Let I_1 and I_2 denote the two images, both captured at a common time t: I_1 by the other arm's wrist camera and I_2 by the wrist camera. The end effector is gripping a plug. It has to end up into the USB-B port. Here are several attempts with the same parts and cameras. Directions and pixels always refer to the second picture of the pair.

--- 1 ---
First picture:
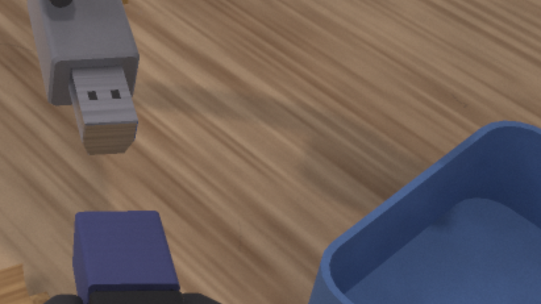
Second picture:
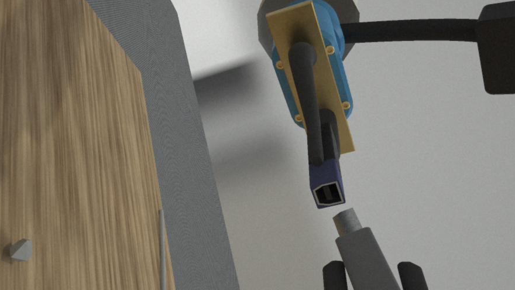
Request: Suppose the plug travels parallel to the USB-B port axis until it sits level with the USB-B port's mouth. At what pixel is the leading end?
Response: (340, 188)

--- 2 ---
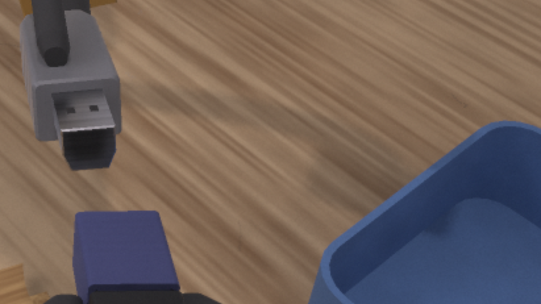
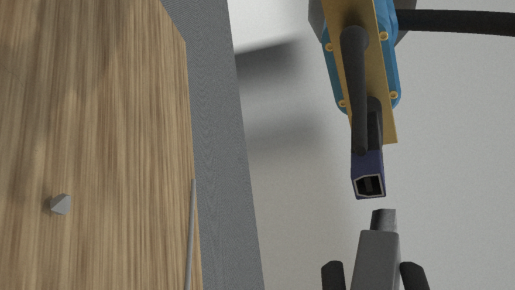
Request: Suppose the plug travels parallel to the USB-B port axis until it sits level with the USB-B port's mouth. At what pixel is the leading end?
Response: (382, 188)

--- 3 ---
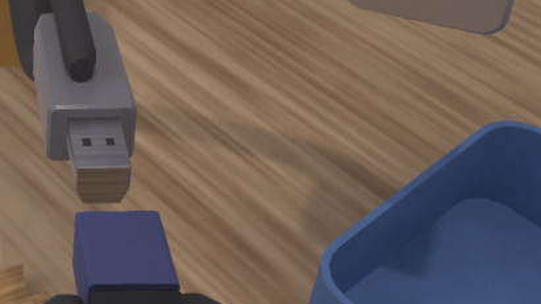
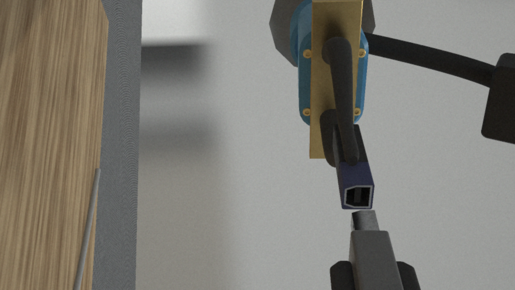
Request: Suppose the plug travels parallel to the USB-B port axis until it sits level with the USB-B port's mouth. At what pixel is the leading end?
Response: (357, 196)
